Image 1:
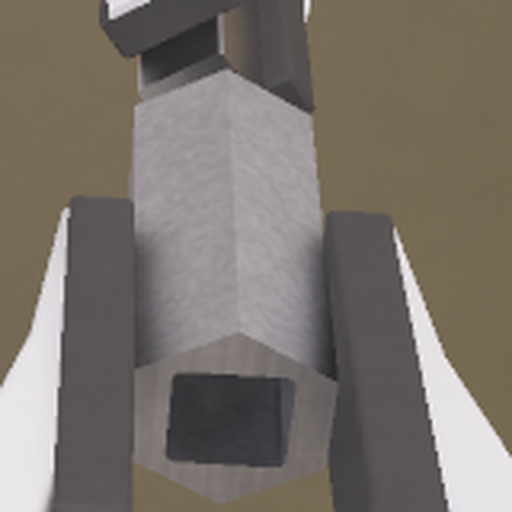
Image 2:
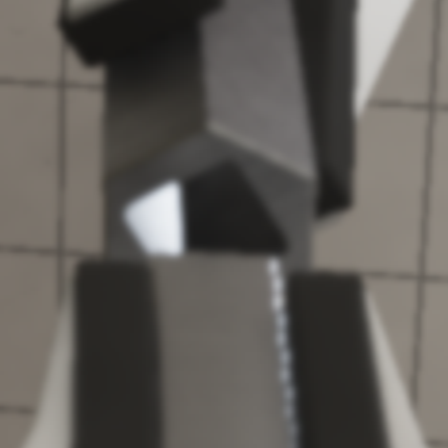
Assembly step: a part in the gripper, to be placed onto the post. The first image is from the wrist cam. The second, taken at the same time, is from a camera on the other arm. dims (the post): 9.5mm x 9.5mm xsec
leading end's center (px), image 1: (218, 149)
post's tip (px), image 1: (202, 105)
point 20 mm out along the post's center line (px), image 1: (206, 234)
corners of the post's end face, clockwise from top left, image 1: (136, 91), (221, 51), (268, 119), (185, 158)
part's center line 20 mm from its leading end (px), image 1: (224, 287)
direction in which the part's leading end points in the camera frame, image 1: [0.05, -0.54, 0.84]
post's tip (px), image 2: (208, 308)
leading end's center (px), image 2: (208, 230)
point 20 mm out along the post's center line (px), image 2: (200, 176)
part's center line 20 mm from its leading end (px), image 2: (200, 109)
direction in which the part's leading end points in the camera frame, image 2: [-0.04, 0.44, -0.90]
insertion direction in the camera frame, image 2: [-0.04, 0.44, -0.90]
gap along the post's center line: 8.5 mm
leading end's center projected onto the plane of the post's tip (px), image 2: (212, 289)
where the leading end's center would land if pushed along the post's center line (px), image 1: (216, 97)
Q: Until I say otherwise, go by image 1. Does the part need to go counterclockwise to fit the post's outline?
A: Yes
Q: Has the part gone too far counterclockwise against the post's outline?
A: No
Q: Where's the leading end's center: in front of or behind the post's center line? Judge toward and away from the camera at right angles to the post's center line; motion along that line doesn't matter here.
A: in front
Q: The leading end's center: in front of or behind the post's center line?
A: in front
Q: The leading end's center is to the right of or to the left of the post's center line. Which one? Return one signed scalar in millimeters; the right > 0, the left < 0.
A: 1.4
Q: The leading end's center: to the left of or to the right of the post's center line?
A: right
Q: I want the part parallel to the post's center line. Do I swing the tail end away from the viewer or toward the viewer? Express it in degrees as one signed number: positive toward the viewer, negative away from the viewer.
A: 0.0
